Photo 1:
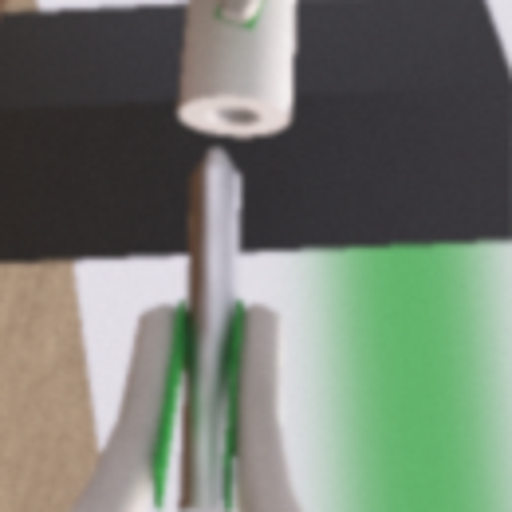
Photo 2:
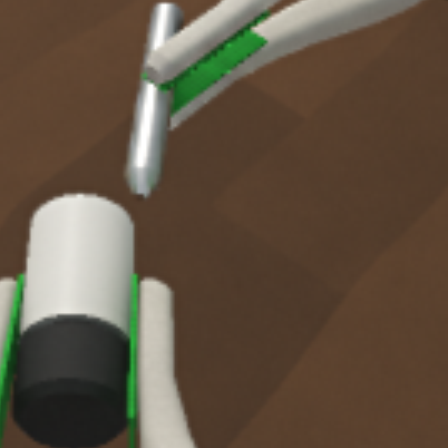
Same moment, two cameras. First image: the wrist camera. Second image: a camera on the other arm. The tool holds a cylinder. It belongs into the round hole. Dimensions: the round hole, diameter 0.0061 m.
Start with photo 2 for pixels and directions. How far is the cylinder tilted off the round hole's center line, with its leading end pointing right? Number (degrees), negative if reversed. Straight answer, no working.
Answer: -6.4

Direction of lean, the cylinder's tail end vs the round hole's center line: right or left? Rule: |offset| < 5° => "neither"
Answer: Right

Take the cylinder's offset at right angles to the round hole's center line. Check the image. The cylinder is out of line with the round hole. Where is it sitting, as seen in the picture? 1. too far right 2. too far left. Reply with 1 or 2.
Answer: 1

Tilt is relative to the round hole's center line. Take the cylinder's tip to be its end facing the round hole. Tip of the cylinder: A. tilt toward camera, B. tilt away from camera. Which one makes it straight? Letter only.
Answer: A

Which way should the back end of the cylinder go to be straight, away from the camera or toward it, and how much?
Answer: Away from the camera, 2.8 degrees.
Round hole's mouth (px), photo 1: (234, 116)
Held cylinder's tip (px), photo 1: (216, 151)
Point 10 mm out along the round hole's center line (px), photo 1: (229, 193)
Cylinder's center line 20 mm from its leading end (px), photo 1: (211, 318)
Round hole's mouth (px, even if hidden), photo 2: (82, 229)
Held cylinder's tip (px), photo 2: (140, 197)
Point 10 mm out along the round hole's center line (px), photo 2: (85, 175)
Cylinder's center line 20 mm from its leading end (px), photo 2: (155, 97)
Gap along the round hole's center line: 7.2 mm
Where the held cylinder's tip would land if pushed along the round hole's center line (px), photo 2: (140, 236)
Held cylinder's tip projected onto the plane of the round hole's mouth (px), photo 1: (220, 94)
